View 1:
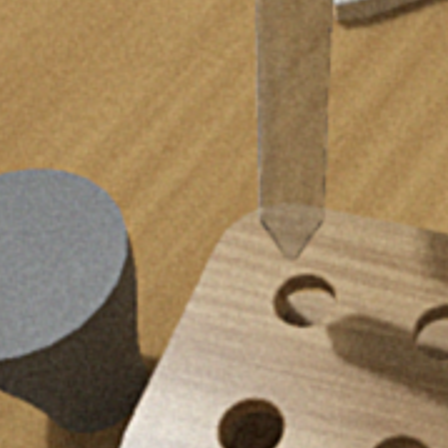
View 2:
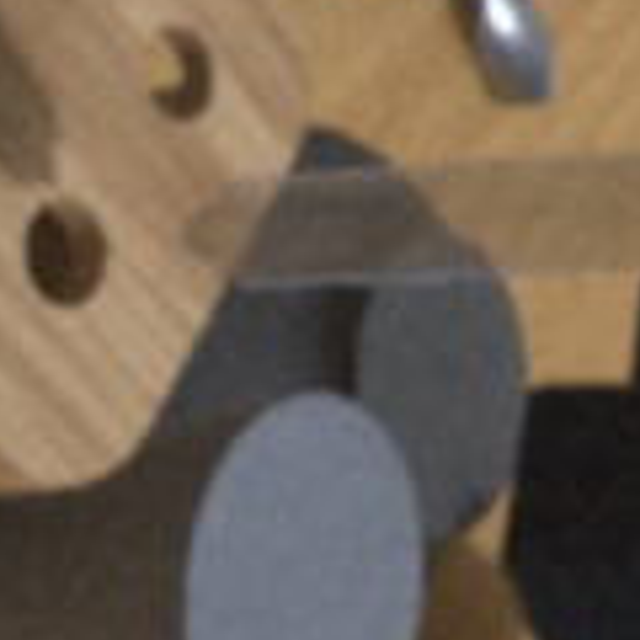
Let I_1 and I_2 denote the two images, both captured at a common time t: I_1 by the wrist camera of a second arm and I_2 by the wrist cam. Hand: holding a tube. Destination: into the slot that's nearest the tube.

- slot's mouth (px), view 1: (304, 299)
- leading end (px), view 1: (291, 254)
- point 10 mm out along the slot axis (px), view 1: (293, 260)
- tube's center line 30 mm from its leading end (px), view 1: (293, 77)
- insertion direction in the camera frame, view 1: [0.08, 0.54, 0.84]
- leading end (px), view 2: (188, 235)
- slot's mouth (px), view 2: (68, 251)
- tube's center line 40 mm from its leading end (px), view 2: (569, 214)
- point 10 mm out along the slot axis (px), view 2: (167, 240)
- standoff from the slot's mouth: 11.9 mm
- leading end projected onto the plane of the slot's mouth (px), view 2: (69, 248)
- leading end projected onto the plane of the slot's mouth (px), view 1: (304, 301)
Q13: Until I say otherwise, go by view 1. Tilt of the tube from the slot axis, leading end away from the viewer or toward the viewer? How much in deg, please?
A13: toward, 5°
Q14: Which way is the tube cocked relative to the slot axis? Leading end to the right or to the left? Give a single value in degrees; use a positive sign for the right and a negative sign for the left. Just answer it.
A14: -11
